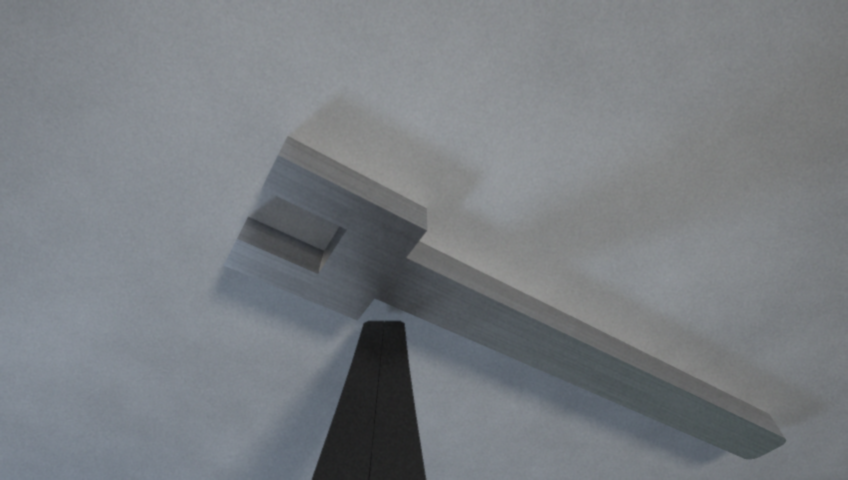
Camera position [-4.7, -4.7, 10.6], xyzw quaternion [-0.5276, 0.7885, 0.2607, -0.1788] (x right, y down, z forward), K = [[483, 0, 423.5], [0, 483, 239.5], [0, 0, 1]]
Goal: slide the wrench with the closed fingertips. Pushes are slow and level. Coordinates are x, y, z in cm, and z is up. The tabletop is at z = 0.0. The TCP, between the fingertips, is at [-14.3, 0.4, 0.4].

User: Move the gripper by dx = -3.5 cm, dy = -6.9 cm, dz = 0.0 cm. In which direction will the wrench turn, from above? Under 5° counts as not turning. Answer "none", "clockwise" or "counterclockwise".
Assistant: none

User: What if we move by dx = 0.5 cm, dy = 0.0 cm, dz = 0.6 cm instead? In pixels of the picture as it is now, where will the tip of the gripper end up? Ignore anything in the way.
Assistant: [376, 328]
